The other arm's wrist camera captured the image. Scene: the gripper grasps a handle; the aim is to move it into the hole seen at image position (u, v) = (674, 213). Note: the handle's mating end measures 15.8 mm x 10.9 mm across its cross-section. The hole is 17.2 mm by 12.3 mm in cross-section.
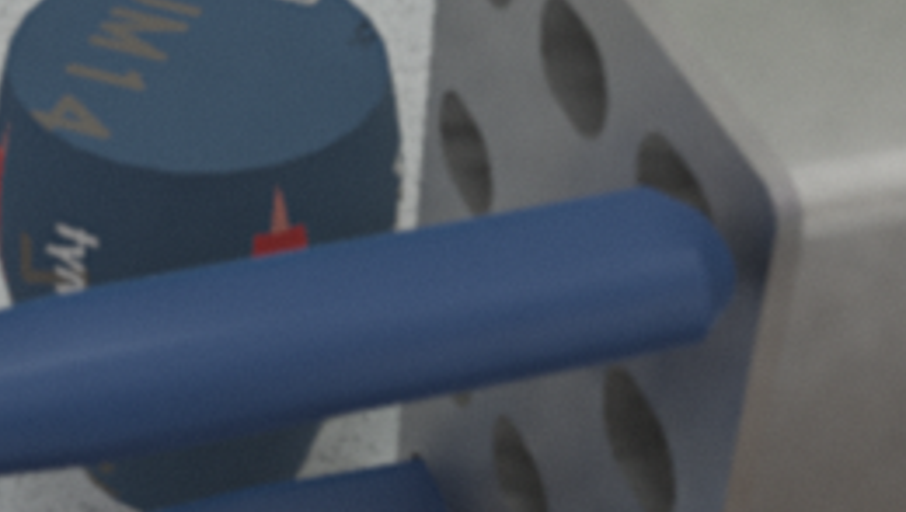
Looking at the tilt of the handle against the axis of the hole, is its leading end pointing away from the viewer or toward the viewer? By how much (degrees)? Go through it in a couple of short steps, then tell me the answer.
If it were straight, the handle would be seen about 66° from end-on
It's seen about 65° from end-on
Its rear end leans 66 - 65 = 1° toward the viewer, so its leading end points away from the viewer
Answer: 1 degree away

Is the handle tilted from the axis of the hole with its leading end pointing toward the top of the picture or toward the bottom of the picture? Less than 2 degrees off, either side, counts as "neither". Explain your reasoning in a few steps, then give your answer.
Leading end at (710, 257)
50 mm back along its center line: (154, 363)
If it were straight, that would be at (151, 348)
The difference has a component of 14.8 px toward the bottom of the picture
At about 12.25 px/mm, that's 14.8 / 12.25 = 1.2 mm
Its rear end leans asin(1.2 / 50) = 1° that way, so its leading end points toward the top of the picture
Answer: neither

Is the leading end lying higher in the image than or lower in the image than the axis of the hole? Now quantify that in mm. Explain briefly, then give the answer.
Leading end at (710, 257), hole at (674, 213)
Gap along the axis ≈ 2.2 mm
Pushed straight in, it lands at (733, 253)
Its miss has a component of 48.9 px toward the bottom of the picture
Scale that way ≈ 11.31 px/mm
Offset = 48.9 / 11.31 = 4.3 mm
Answer: 4.3 mm lower

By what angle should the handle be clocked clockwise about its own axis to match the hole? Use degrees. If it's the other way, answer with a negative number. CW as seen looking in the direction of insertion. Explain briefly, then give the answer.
Across its leading end, its midline runs from (705, 285) to (714, 228)
Matched to the hole, that would run from (705, 286) to (714, 228)
So it's rolled about 1° clockwise
Answer: -1

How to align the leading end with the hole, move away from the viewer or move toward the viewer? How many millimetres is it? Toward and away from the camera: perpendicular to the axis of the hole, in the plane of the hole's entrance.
10.7 mm away

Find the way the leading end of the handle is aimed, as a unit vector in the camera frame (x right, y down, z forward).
[0.97, -0.15, 0.20]
